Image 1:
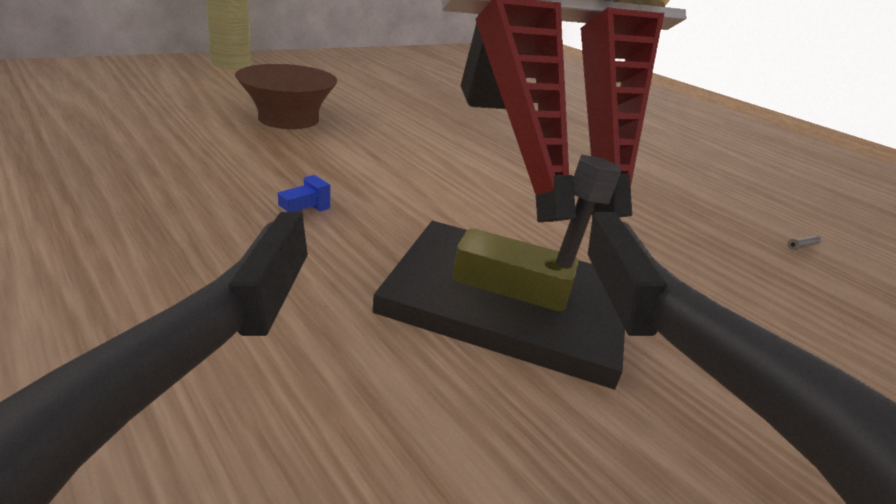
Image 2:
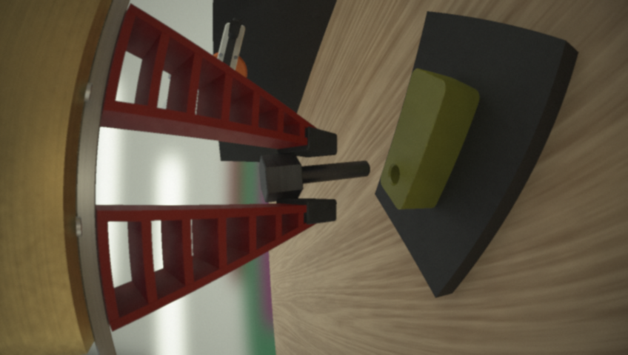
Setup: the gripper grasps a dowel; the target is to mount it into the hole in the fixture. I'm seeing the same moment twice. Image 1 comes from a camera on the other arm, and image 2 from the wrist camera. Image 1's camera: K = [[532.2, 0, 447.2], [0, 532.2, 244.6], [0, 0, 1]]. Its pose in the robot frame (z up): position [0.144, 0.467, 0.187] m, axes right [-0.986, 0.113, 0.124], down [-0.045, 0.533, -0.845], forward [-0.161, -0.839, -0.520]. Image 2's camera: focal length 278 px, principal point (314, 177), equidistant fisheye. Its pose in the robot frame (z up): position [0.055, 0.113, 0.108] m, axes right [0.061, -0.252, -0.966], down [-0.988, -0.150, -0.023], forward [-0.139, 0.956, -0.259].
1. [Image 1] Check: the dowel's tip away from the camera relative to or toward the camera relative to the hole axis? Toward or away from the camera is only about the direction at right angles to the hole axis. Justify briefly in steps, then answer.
Image 1: tip at (563, 265), hole at (554, 264)
Image 2: tip at (366, 168), hole at (393, 174)
Let g be the gap along the axis, d the offset away from image 1's camera, and s the offset to the right in image 1
s ≈ 4.7 mm
In image 1 it looks 1.0 mm out along the axis: 0.86 g + 0.52 d = 1.0
In image 2 it looks 14.7 mm out along the axis: 0.85 g - 0.44 d + 0.28 s = 14.7
Solving: g = 9.0 mm, d = -13.0 mm
So: toward
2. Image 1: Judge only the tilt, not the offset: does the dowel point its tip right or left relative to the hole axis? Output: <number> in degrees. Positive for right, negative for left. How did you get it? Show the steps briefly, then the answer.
Tip at (563, 265)
50 mm back along its center line: (596, 174)
If it were straight, that would be at (588, 176)
The difference has a component of 6.9 px right
At about 2.17 px/mm, that's 6.9 / 2.17 = 3.2 mm
Its rear end leans asin(3.2 / 50) = 4° that way, so its tip points left
So: -4
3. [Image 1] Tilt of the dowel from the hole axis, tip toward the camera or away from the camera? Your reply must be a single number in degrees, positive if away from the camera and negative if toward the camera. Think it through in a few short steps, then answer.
If it were straight, the dowel would be seen about 59° from end-on
It's seen about 67° from end-on
Its rear end leans 67 - 59 = 8° away from the camera, so its tip points toward the camera
So: -8
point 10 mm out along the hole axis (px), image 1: (558, 249)
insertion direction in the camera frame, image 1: [-0.12, 0.85, 0.52]
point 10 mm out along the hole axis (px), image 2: (376, 173)
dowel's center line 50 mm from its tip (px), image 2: (275, 177)
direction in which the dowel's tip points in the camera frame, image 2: [0.94, -0.10, 0.33]
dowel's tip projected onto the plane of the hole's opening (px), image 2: (381, 168)
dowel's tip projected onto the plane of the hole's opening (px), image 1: (559, 279)
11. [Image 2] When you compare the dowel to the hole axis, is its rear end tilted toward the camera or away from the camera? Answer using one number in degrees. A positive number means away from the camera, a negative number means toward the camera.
-5
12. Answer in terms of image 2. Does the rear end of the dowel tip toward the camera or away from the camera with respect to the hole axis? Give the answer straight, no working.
toward
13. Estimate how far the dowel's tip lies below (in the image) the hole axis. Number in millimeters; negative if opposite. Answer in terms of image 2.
-2.7
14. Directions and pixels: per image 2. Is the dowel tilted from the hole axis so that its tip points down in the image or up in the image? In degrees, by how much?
up, 7°
